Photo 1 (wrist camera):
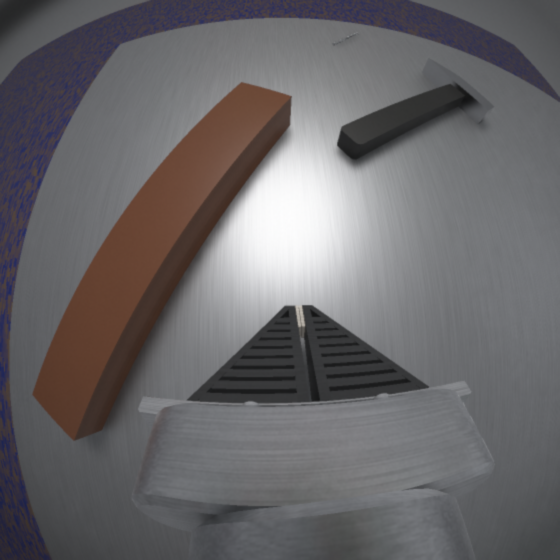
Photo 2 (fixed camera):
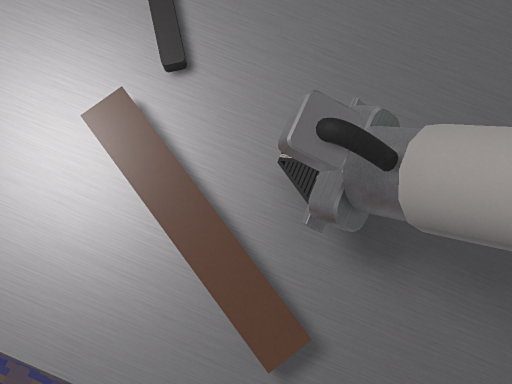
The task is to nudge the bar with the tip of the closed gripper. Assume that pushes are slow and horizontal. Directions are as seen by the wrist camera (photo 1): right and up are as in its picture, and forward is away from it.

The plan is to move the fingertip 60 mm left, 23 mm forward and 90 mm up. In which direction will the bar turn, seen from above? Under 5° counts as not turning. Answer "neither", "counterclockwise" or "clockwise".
counterclockwise

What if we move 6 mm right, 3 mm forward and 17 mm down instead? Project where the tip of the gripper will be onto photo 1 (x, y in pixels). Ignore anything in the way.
[310, 344]

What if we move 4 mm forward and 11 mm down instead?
[297, 333]

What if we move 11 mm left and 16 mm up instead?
[273, 276]

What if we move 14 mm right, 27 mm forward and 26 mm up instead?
[319, 260]

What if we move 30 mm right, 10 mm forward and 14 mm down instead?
[354, 334]

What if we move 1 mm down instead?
[298, 312]

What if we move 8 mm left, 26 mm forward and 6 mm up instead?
[281, 294]
